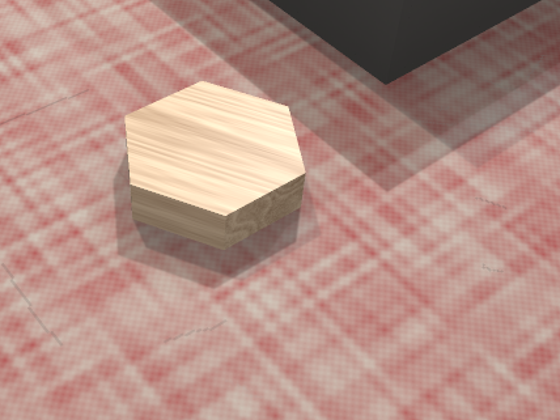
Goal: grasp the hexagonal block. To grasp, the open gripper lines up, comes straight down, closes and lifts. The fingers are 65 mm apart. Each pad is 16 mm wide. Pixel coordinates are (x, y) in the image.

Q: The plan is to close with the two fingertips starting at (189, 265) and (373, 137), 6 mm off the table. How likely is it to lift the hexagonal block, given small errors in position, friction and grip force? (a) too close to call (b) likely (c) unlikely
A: a
